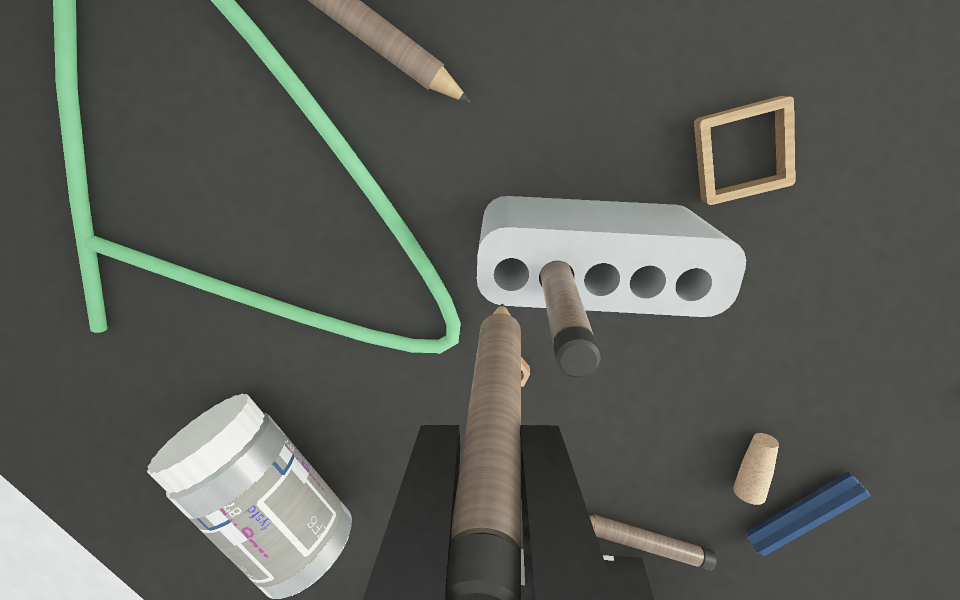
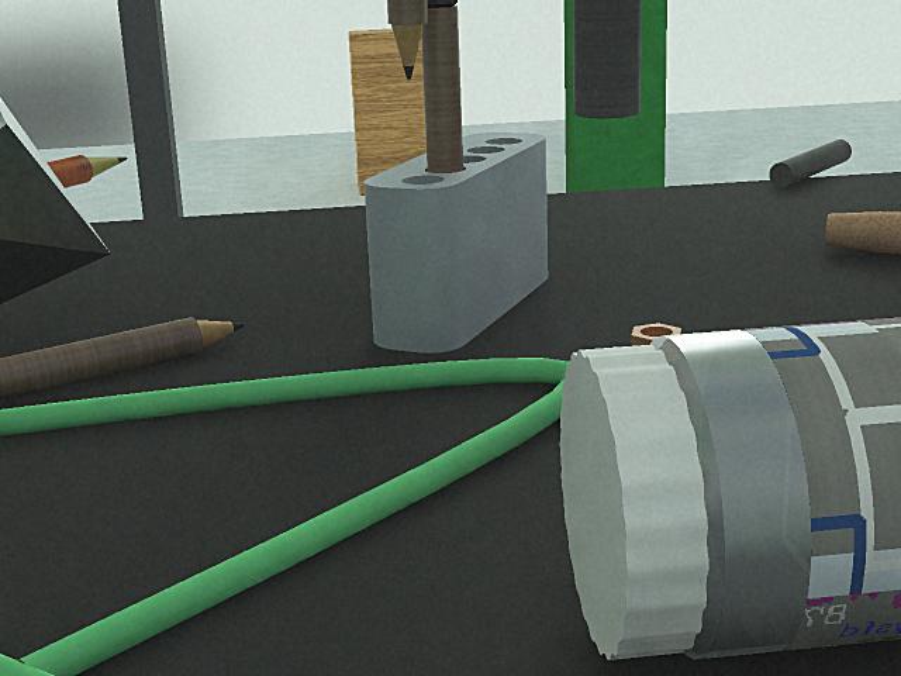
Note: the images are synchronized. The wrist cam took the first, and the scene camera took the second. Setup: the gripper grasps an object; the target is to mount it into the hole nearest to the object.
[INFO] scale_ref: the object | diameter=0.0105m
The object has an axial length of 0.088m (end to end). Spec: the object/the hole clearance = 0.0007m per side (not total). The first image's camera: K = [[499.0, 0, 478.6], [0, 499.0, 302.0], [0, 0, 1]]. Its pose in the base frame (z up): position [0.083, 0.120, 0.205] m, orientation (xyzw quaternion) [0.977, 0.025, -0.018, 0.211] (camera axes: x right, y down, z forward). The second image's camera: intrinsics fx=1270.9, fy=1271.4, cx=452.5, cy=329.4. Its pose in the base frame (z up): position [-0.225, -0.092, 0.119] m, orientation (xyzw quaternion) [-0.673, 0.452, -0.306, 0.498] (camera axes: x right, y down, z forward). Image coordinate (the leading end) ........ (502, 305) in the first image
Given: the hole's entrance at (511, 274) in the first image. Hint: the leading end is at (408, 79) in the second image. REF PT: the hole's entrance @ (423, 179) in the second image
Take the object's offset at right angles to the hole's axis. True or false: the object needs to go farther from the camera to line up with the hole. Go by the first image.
True
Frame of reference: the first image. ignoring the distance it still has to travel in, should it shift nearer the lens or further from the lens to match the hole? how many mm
further from the lens, 1.6 mm
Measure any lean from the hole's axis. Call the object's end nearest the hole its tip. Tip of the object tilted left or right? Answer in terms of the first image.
Right
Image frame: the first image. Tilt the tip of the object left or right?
Left
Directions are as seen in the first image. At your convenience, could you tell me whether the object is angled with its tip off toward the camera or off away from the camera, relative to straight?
Toward
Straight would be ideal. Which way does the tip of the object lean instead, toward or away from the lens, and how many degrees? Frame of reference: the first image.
Toward the lens, 2°
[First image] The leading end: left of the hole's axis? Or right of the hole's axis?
left
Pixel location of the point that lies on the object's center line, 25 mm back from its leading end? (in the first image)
(498, 352)
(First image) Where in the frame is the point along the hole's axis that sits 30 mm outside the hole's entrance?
(512, 312)
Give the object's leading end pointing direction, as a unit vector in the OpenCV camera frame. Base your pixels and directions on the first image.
[0.07, -0.45, 0.89]
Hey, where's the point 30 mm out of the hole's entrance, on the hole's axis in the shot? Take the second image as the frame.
(418, 70)
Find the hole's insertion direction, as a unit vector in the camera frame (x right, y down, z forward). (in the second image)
[0.04, 0.95, 0.32]
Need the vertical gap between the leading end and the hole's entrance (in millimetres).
28.2
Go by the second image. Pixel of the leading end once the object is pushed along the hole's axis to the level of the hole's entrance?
(414, 181)
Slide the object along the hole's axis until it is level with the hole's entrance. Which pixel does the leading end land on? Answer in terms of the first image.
(502, 270)
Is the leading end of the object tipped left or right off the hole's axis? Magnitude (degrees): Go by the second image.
1° left
